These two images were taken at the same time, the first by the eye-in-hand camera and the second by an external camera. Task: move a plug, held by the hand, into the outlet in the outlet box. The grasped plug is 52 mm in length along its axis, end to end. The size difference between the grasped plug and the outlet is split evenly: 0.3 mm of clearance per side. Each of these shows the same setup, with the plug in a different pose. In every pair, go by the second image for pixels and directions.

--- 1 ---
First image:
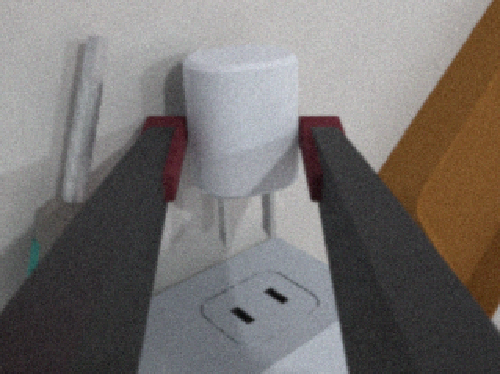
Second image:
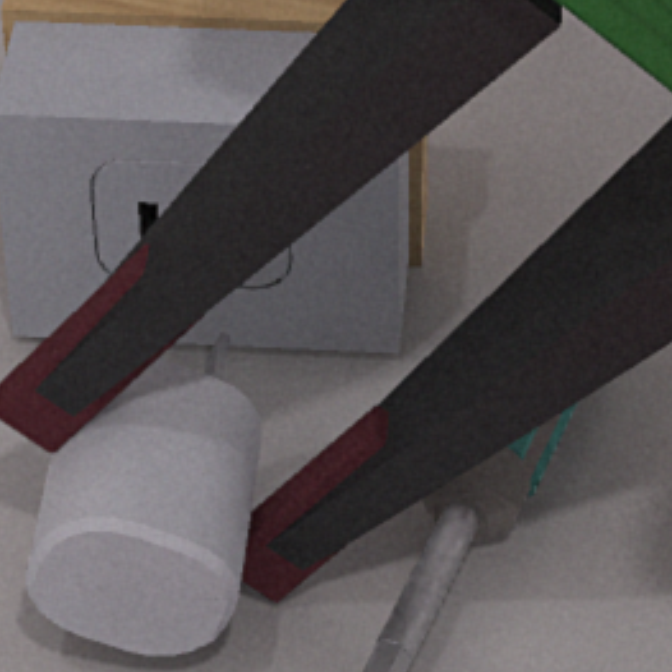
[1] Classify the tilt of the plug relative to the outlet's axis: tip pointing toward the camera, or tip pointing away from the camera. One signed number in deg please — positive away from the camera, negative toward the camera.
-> -2

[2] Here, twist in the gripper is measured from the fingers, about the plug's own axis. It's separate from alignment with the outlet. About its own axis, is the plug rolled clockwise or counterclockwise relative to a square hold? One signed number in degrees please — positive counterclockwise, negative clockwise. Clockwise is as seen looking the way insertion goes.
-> 18

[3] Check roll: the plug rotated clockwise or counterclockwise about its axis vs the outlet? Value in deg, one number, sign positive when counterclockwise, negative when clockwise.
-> -22

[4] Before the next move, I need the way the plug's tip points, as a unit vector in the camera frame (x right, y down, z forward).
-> [0.08, -0.70, 0.71]

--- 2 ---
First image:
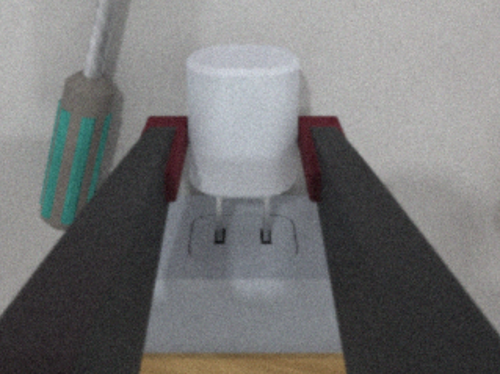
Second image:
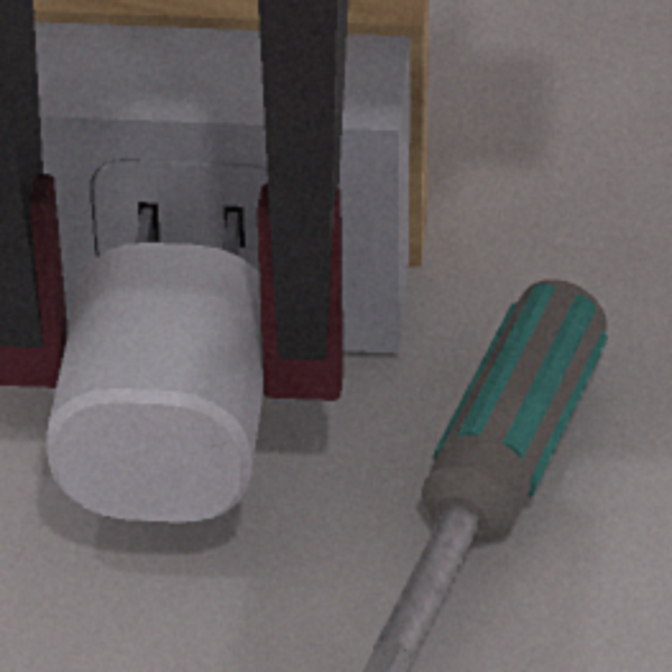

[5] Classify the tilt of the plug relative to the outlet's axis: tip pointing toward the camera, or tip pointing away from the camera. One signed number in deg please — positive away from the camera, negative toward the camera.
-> 0

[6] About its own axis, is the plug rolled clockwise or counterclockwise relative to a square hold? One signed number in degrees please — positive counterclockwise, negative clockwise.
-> 0

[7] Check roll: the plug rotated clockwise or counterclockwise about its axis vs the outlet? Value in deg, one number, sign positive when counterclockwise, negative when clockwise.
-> 0

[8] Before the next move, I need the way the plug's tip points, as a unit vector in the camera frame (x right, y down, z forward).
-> [0.08, -0.68, 0.73]

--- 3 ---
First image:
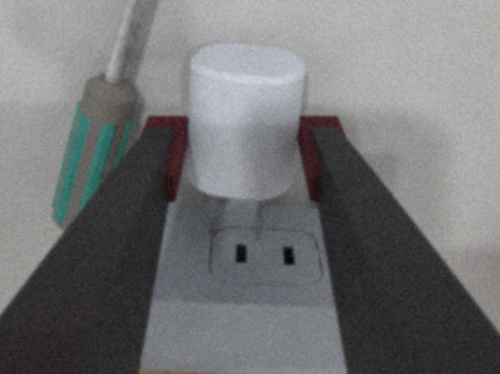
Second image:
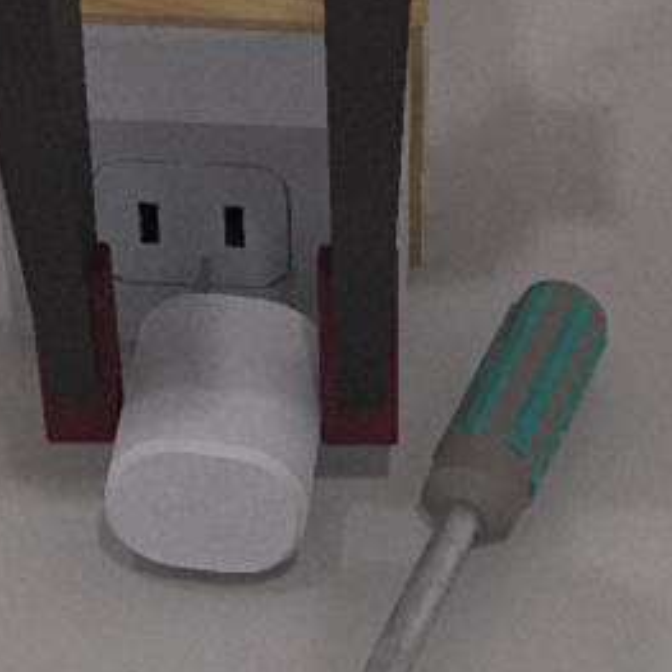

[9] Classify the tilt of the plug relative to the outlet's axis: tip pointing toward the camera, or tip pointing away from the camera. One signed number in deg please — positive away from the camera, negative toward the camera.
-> 0

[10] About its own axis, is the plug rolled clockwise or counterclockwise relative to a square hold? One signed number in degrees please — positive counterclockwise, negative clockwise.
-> -5

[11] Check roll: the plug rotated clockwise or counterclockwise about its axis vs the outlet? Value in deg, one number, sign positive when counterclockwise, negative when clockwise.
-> -5

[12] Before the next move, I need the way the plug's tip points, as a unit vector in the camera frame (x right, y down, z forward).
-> [0.09, -0.67, 0.74]
